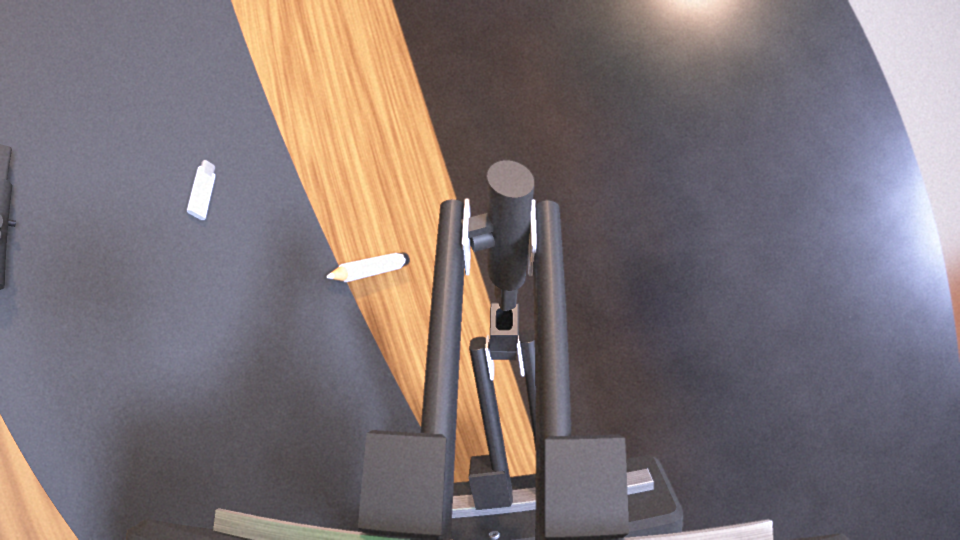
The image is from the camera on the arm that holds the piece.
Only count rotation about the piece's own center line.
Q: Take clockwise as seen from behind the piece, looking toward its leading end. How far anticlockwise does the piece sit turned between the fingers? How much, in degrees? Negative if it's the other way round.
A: 21
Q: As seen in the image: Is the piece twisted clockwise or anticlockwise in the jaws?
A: anticlockwise
